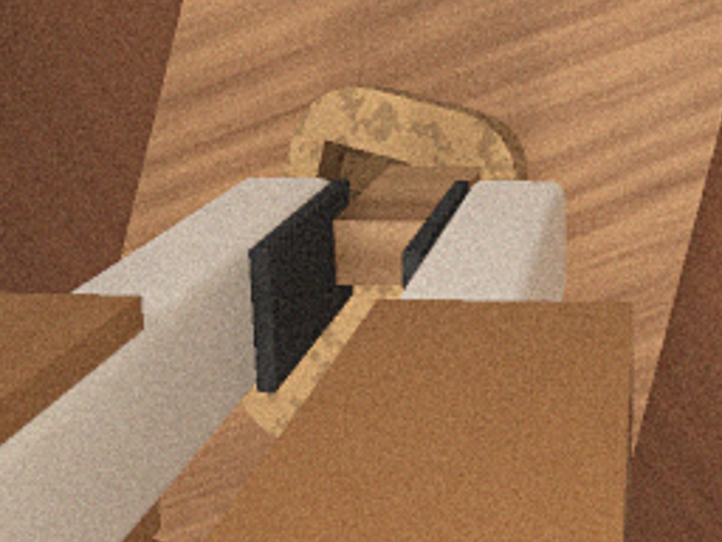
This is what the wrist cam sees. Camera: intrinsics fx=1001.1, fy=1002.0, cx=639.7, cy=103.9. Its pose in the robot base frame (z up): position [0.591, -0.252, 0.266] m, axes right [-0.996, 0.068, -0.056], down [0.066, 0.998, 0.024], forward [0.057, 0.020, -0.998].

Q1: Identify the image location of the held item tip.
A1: [436, 192]

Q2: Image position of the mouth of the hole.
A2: [361, 178]

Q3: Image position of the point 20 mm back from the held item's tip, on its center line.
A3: [408, 228]

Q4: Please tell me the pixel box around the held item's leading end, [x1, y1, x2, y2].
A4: [390, 165, 482, 219]

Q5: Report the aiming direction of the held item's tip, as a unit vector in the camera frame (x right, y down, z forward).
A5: [0.01, -0.19, 0.98]

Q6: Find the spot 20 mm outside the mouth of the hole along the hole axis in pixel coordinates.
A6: [317, 190]

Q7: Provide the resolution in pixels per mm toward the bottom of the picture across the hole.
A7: 5.7

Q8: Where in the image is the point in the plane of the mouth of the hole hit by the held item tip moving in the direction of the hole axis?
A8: [439, 190]

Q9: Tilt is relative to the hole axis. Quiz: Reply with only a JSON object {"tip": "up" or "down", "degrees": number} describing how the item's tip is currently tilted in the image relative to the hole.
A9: {"tip": "up", "degrees": 10}

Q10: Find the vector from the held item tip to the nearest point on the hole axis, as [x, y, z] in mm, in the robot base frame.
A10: [13.7, -3.1, 0.0]

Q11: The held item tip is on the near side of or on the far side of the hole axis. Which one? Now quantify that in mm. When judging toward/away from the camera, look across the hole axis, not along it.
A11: 12 mm to the near side

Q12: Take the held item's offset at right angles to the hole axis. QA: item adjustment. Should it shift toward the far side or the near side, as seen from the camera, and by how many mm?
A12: Far side, 12 mm

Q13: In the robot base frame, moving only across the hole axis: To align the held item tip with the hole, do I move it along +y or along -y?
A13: -y

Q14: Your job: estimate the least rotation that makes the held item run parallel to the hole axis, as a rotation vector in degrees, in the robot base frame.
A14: [9, 2, 0]

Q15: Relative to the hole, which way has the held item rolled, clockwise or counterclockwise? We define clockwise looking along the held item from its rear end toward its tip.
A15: counterclockwise

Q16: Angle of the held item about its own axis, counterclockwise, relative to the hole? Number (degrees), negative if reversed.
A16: 14
